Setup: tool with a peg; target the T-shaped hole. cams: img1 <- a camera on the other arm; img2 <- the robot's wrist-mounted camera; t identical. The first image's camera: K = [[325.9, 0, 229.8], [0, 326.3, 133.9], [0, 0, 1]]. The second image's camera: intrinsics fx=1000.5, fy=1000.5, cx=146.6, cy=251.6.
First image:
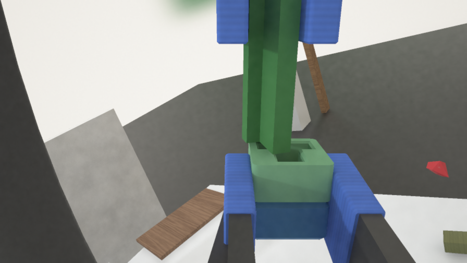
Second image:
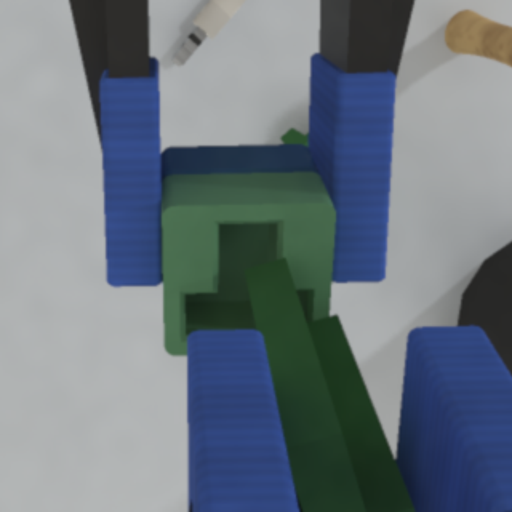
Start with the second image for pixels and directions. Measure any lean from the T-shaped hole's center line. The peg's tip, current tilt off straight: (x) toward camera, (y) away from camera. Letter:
y
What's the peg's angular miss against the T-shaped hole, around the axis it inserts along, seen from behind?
17 degrees counterclockwise
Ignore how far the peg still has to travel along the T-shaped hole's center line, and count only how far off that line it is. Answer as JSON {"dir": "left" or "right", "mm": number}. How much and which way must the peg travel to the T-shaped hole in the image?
{"dir": "left", "mm": 3}
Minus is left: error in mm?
3 mm
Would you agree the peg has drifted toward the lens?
No
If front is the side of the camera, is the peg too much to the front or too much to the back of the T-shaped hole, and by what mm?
Too much to the back, 5 mm.
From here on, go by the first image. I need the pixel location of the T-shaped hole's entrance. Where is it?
(287, 150)
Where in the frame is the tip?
(271, 144)
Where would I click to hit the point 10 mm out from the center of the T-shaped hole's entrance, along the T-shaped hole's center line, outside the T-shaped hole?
(289, 117)
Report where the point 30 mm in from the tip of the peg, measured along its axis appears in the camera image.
(276, 40)
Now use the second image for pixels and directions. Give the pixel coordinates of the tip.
(279, 311)
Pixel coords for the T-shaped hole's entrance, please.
(247, 282)
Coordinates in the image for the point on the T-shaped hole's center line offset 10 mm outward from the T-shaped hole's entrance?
(254, 320)
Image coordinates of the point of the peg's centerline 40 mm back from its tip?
(330, 497)
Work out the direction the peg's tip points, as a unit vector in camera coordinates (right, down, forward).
[0.01, -0.37, 0.93]
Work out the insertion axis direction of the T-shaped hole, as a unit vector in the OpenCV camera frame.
[0.00, -0.43, 0.90]
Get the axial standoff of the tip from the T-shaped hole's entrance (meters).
0.001 m
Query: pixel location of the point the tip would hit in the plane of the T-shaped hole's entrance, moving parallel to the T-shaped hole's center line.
(279, 308)
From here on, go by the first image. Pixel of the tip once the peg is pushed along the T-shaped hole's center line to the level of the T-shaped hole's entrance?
(271, 145)
